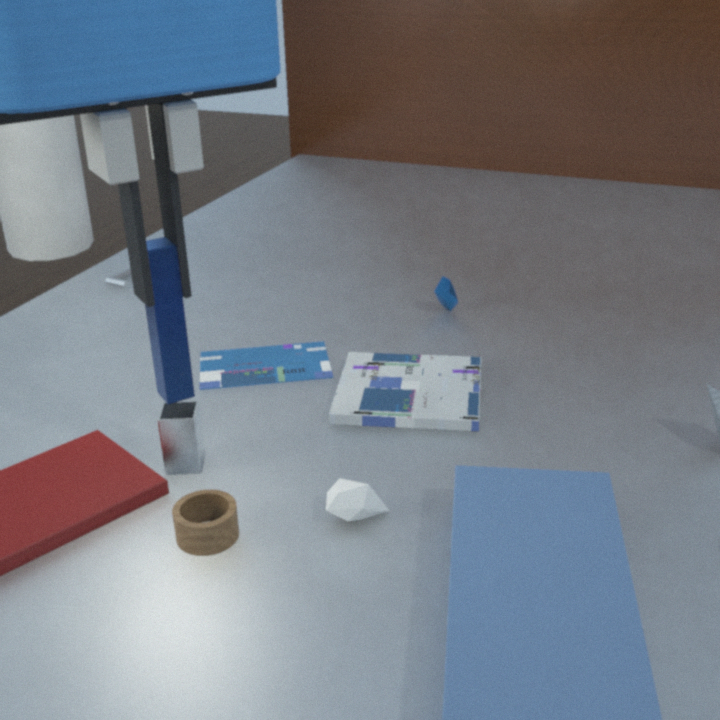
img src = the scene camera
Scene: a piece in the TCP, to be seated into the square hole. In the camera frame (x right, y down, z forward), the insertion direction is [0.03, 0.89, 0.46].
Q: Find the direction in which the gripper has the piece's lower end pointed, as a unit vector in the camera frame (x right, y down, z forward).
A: [0.03, 0.89, 0.46]

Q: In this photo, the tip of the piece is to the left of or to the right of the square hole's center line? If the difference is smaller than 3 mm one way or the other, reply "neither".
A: neither

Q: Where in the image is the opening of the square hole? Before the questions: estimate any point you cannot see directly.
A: [178, 410]

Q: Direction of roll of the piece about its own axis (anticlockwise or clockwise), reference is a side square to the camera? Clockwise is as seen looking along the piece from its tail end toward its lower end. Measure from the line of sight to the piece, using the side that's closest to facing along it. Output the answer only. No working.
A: Anticlockwise

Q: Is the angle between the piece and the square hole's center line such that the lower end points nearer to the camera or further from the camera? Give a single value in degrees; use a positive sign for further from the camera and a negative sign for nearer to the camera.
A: 0.0

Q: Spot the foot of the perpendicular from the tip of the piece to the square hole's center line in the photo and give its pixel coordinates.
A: [176, 396]

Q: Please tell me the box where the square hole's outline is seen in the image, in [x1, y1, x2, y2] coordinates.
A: [159, 401, 196, 419]

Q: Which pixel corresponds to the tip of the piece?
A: [176, 395]

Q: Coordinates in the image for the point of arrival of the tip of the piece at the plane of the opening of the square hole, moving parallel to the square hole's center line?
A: [178, 409]

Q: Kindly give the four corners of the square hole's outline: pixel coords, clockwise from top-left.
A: [164, 402], [196, 401], [192, 417], [159, 419]

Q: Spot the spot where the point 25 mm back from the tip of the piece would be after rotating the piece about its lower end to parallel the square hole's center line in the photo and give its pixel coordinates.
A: [170, 353]

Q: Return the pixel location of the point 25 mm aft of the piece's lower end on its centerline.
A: [170, 353]

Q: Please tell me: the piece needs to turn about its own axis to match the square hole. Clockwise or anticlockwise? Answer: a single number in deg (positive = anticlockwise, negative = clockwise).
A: -28.9

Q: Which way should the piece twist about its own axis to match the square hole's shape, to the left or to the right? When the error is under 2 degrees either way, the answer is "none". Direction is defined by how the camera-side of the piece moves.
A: Left

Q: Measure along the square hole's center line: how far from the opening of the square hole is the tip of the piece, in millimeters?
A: 8.6 mm
